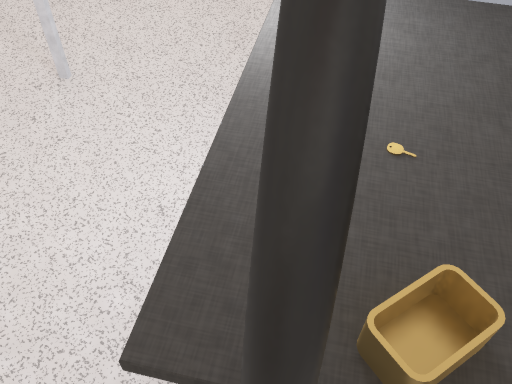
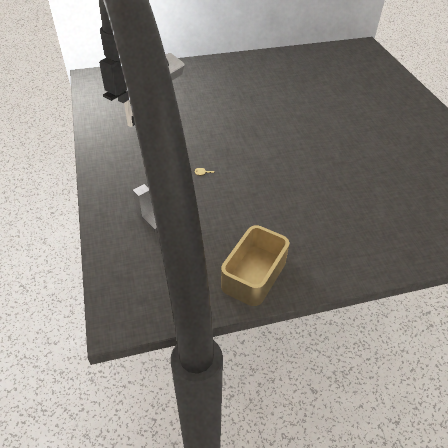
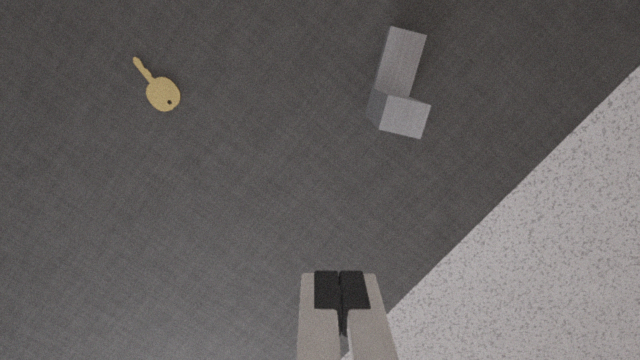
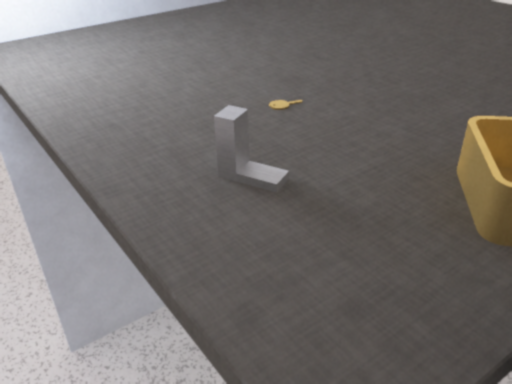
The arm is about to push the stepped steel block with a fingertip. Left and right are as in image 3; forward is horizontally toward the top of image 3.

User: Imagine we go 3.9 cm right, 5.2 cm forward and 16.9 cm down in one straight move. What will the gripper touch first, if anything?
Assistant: The stepped steel block
